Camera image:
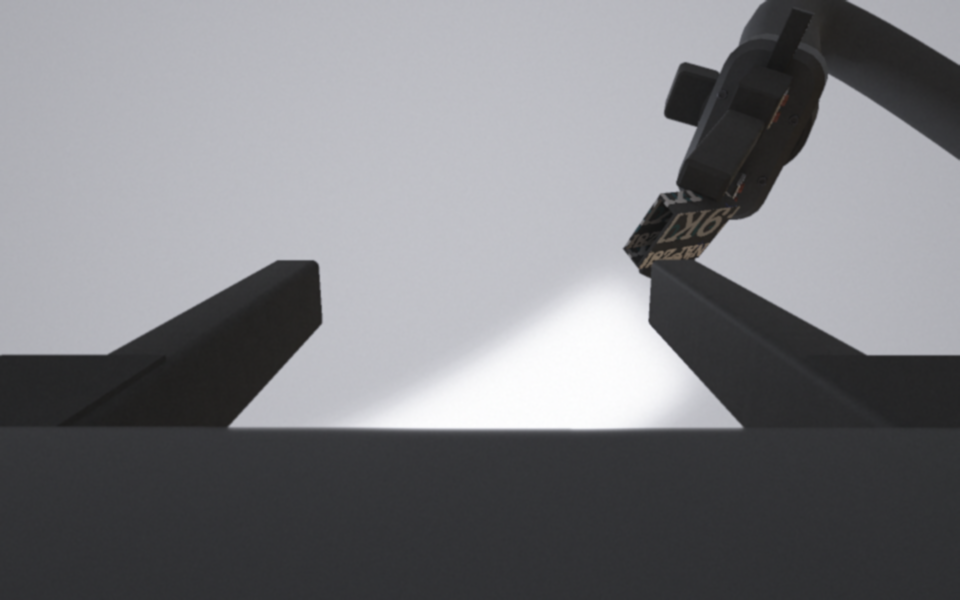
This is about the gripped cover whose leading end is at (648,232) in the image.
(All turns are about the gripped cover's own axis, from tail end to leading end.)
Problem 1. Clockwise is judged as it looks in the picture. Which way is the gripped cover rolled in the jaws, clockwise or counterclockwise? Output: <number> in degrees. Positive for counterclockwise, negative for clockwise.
-11
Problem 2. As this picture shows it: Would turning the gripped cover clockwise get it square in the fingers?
no
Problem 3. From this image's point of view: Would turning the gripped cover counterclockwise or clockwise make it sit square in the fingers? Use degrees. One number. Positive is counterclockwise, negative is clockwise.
11
